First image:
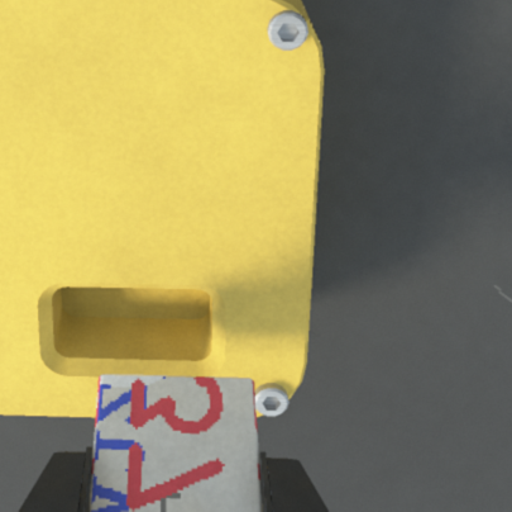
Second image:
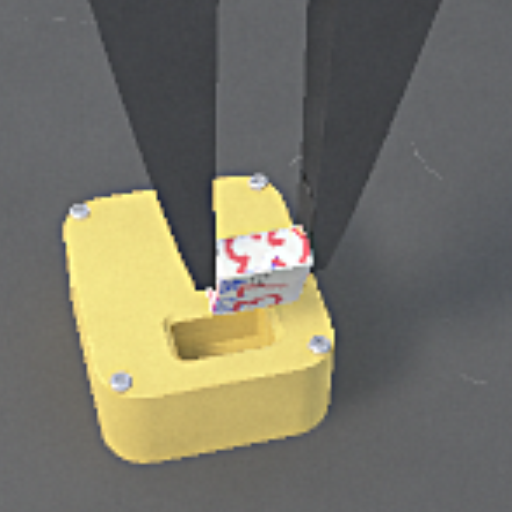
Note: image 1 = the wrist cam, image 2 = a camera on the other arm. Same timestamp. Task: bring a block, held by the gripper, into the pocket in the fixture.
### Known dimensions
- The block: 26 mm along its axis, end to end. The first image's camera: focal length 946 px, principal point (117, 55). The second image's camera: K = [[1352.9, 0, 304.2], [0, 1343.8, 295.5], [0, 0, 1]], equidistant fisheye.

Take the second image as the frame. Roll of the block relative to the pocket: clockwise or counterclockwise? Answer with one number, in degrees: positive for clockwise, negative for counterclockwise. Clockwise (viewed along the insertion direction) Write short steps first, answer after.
Across its leading end, its midline runs from (210, 298) to (292, 283)
Matched to the pocket, that would run from (210, 298) to (292, 283)
So it's rolled about 0°
Final answer: 0
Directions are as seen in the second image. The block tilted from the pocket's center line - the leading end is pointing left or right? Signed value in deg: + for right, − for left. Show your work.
Leading end at (251, 290)
20 mm back along its center line: (260, 260)
If it were straight, that would be at (252, 234)
The difference has a component of 7.9 px right
At about 4.27 px/mm, that's 7.9 / 4.27 = 1.9 mm
Its tail end leans asin(1.9 / 20) = 5° that way, so its leading end points left
Final answer: -5
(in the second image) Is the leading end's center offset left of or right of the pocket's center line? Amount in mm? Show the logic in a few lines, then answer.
Leading end at (251, 290), pocket at (223, 328)
Gap along the axis ≈ 13.1 mm
Pushed straight in, it lands at (250, 325)
Its miss has a component of 27.3 px right
Scale that way ≈ 3.95 px/mm
Offset = 27.3 / 3.95 = 6.9 mm
Final answer: right, 6.9 mm
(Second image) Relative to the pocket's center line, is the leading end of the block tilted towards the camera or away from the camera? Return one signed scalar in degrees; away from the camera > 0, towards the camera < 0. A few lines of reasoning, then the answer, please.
Leading end at (251, 290)
20 mm back along its center line: (260, 260)
If it were straight, that would be at (252, 234)
The difference has a component of 21.9 px towards the camera
At about 3.03 px/mm, that's 21.9 / 3.03 = 7.2 mm
Its tail end leans asin(7.2 / 20) = 21° that way, so its leading end points away from the camera
Final answer: 21
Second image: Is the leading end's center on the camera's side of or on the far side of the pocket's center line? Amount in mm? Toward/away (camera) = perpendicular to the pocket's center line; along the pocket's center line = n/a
far side, 1.2 mm
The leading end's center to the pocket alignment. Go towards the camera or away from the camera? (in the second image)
towards
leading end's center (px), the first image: (175, 391)
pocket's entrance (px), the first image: (131, 331)
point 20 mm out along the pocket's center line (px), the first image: (124, 420)
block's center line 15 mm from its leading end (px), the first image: (175, 497)
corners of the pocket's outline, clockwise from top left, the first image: (49, 293), (213, 296), (212, 369), (52, 365)
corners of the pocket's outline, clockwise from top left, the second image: (168, 318), (264, 301), (278, 339), (179, 357)
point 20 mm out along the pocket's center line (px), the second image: (223, 275)
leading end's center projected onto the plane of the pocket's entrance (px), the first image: (176, 336)
